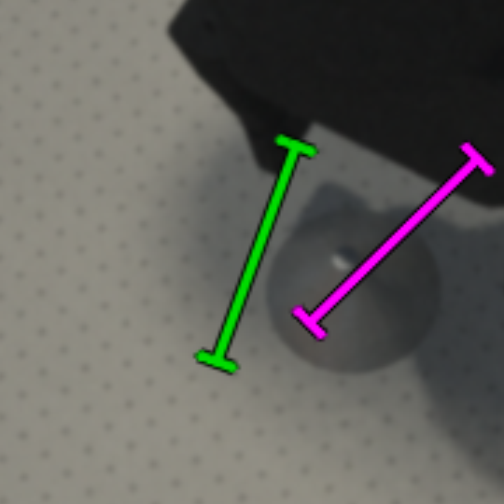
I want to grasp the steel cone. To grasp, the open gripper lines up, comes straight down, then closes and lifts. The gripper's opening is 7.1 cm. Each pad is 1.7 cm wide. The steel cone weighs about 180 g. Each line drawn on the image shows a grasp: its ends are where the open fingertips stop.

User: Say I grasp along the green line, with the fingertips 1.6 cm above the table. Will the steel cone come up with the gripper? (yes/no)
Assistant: no
